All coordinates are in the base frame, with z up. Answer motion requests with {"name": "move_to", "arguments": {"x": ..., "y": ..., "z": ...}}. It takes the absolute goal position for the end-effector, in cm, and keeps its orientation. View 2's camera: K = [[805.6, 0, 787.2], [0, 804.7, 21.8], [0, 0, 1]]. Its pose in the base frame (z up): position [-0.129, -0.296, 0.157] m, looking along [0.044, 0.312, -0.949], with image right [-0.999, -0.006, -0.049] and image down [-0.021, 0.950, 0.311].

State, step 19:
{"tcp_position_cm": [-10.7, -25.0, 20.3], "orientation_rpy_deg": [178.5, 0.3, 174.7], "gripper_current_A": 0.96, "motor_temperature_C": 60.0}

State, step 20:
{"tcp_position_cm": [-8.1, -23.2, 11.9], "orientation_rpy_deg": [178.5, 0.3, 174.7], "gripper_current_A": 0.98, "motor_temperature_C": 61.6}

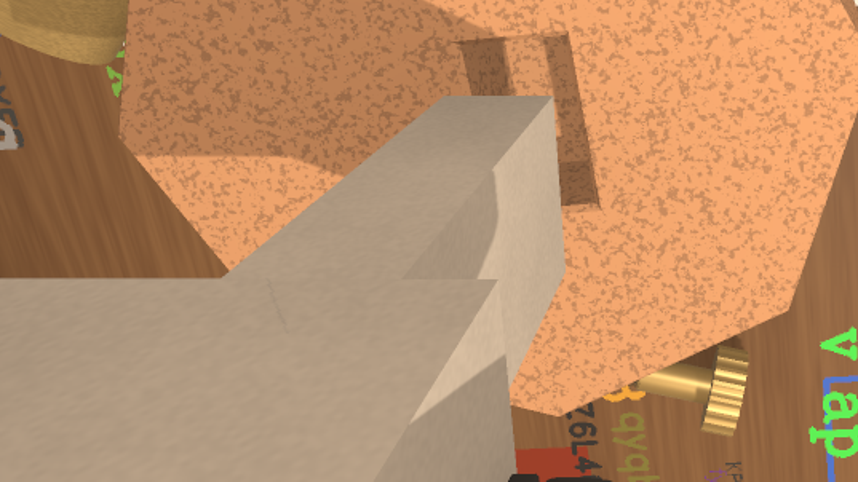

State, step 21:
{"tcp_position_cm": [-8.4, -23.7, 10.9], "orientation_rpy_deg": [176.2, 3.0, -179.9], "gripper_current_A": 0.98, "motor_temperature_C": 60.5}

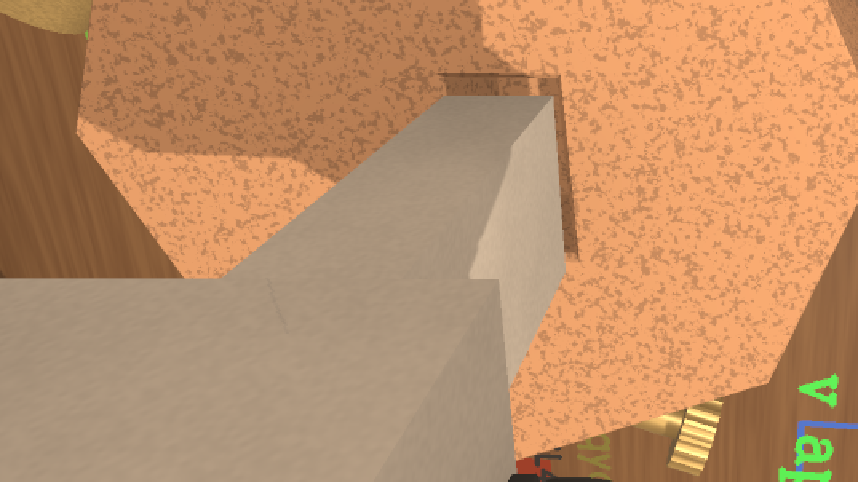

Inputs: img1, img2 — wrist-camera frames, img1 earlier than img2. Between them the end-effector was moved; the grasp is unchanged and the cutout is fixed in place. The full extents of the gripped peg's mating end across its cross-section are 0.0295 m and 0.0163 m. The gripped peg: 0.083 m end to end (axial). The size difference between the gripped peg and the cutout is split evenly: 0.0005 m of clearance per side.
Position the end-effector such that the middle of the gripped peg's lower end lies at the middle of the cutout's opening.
{"name": "move_to", "arguments": {"x": -8.4, "y": -23.9, "z": 10.7}}
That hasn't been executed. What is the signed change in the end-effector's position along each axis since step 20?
[-0.3, -0.5, -1.0]
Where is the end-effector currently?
[-8.4, -23.7, 10.9]
